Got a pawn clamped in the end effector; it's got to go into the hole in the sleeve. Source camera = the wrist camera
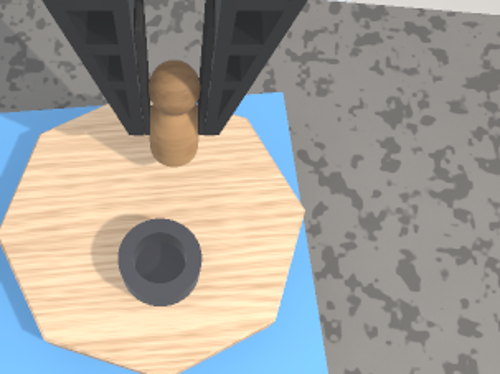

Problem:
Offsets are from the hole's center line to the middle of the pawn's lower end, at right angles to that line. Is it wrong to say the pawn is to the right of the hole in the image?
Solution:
No
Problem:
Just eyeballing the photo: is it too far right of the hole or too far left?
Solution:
It's too far right.
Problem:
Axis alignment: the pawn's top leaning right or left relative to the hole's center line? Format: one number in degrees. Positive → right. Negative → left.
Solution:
0
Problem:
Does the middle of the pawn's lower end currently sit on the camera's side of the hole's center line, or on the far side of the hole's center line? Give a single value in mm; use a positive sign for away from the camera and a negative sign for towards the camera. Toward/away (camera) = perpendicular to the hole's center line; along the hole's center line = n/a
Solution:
39
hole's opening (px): (159, 257)
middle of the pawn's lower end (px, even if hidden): (174, 146)
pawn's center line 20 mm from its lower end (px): (174, 109)
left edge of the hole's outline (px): (133, 258)
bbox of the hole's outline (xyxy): [133, 232, 186, 283]
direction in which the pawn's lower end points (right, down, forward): [0.00, 0.24, 0.97]
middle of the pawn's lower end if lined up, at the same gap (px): (159, 257)
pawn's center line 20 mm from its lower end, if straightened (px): (174, 109)
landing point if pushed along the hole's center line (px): (174, 146)
